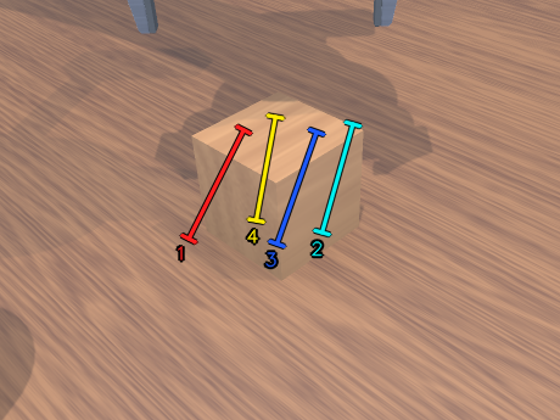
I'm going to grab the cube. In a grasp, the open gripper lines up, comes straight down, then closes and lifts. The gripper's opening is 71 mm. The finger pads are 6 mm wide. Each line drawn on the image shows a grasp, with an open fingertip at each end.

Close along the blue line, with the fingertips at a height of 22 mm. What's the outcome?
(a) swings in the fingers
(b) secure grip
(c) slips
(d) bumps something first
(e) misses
b
